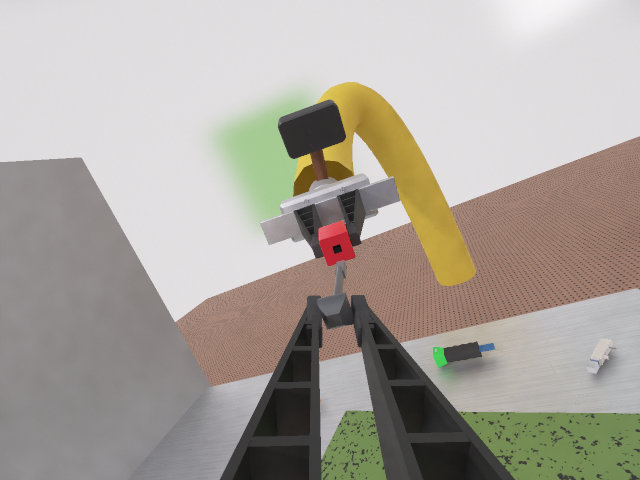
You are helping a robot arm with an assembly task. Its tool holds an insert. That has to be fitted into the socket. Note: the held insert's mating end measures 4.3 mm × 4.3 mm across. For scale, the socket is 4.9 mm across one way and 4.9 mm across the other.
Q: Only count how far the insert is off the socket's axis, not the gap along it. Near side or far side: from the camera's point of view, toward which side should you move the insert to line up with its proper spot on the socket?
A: Near side

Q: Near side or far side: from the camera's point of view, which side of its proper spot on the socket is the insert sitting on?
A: Far side

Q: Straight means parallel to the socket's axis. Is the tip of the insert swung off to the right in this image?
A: Yes.

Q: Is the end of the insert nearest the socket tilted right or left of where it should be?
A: right
